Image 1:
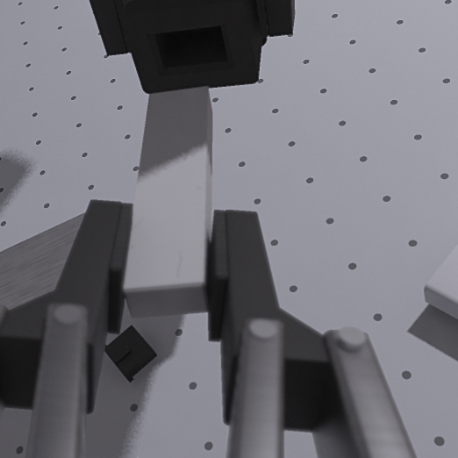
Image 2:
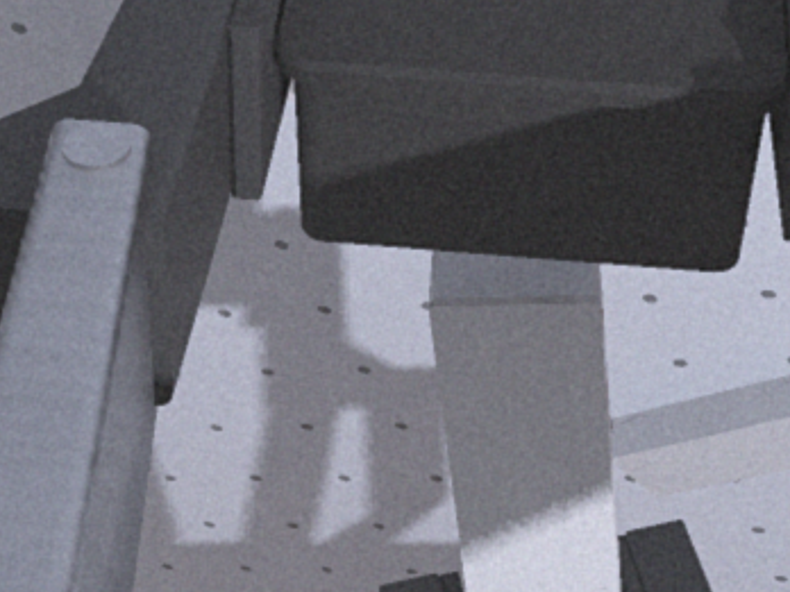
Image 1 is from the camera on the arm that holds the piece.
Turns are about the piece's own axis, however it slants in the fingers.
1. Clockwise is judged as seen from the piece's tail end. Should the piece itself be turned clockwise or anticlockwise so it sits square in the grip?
clockwise
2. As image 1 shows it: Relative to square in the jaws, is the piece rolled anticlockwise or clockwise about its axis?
anticlockwise
